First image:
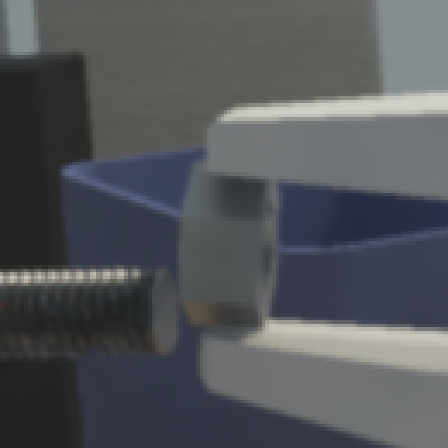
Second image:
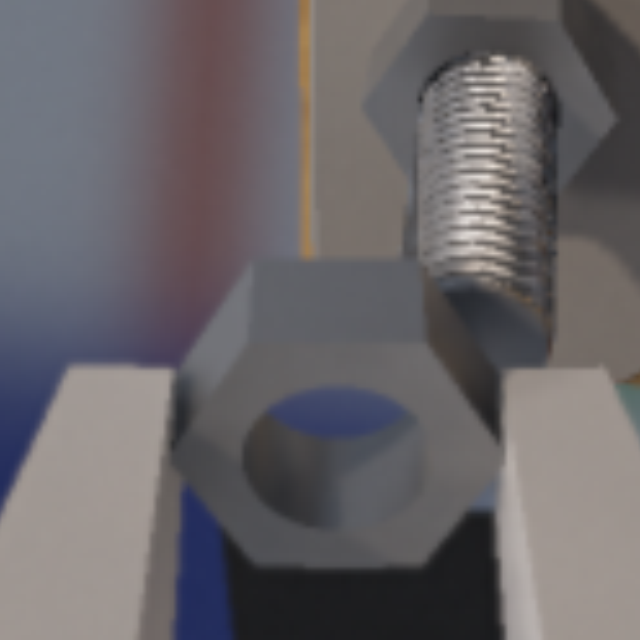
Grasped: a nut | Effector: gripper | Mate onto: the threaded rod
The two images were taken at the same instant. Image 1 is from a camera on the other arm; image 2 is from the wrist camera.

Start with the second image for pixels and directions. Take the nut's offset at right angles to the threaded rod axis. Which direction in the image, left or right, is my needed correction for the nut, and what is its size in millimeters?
Right, 9.1 mm
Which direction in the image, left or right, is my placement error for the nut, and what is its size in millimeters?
Left, 9.1 mm
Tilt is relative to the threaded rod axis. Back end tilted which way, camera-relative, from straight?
Toward the camera.
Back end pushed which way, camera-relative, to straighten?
Away from the camera.
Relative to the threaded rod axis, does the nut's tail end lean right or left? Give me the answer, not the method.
right
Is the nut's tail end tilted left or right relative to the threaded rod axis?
right
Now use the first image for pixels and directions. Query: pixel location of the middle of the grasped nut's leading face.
(191, 242)
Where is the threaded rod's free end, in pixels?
(168, 311)
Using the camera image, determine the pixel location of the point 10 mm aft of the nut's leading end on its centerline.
(266, 247)
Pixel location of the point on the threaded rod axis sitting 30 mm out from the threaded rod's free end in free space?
(392, 306)
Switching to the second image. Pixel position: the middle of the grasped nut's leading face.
(337, 370)
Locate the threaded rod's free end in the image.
(471, 347)
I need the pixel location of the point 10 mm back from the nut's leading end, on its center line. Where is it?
(337, 458)
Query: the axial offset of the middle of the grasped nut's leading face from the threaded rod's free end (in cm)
0.39
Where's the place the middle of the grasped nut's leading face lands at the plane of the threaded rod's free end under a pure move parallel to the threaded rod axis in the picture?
(343, 336)
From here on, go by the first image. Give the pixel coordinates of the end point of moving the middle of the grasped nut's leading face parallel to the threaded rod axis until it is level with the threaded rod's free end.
(163, 243)
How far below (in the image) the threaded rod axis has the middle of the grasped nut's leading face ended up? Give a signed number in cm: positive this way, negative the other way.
-0.90
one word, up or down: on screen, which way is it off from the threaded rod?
up
